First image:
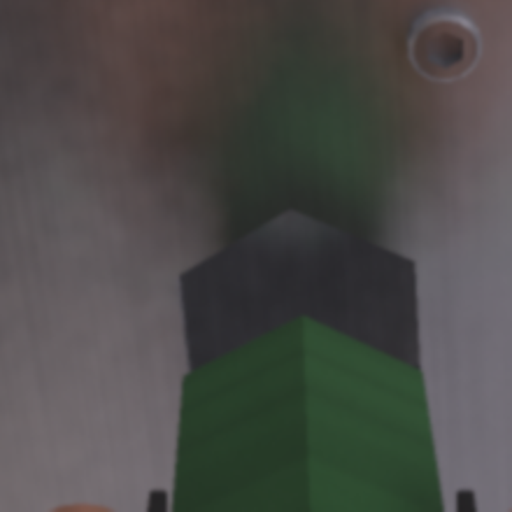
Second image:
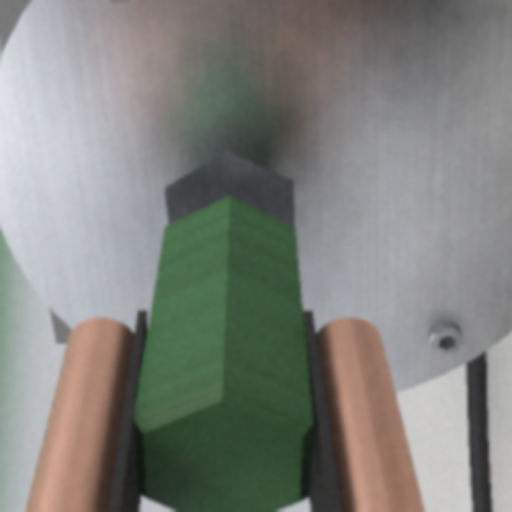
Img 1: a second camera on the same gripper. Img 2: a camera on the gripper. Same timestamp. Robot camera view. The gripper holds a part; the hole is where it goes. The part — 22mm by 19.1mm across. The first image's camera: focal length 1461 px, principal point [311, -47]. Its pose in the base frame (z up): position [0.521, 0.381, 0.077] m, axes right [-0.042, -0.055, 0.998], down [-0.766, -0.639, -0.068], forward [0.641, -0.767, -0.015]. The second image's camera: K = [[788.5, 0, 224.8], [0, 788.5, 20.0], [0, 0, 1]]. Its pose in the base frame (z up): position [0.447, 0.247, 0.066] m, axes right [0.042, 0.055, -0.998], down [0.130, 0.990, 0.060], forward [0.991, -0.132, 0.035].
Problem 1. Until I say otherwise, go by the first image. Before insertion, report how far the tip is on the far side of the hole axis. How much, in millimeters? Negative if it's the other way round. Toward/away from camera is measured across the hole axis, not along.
1.1

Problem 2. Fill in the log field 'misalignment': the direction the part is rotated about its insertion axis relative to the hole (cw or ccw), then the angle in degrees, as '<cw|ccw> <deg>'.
cw 4

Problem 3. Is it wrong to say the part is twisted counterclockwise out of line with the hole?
Yes
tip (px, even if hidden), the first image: [302, 420]
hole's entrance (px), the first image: [300, 327]
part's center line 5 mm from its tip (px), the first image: [304, 462]
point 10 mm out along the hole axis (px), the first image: [300, 400]
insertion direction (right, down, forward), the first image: [-0.01, -0.36, 0.93]
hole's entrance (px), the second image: [231, 215]
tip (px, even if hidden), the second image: [230, 253]
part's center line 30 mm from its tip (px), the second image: [224, 421]
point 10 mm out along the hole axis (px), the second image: [231, 254]
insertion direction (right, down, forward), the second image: [0.01, -0.36, 0.93]
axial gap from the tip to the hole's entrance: 11.1 mm
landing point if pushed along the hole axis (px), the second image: [230, 210]
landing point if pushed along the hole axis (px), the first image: [302, 337]

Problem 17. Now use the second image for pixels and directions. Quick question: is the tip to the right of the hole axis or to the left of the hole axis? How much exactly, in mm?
left, 0.2 mm
